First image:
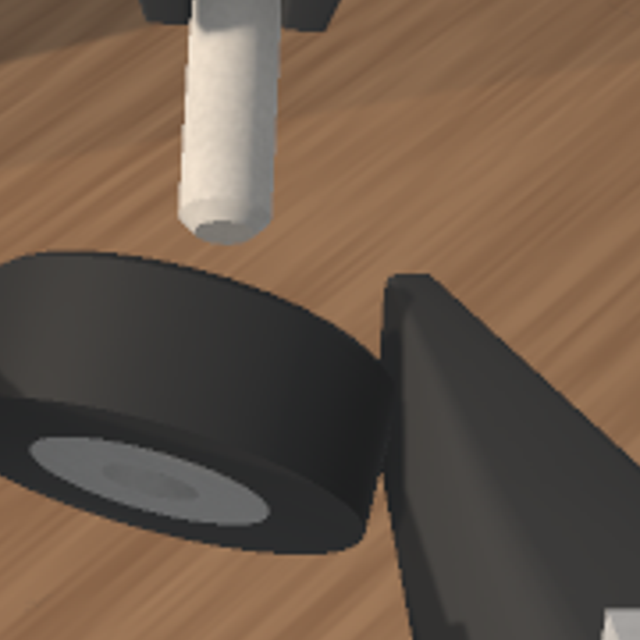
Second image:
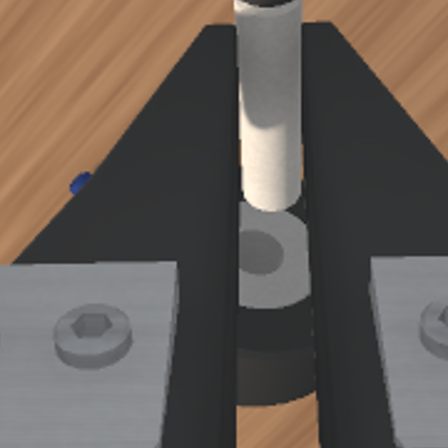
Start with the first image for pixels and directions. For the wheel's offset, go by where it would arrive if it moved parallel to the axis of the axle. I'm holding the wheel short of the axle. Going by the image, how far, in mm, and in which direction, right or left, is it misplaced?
2.4 mm, left
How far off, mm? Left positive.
2.4 mm
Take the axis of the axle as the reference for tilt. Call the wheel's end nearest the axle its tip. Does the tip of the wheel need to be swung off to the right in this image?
No.
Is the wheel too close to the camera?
Yes.
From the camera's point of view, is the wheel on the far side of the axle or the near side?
The near side
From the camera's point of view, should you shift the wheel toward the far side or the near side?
The far side
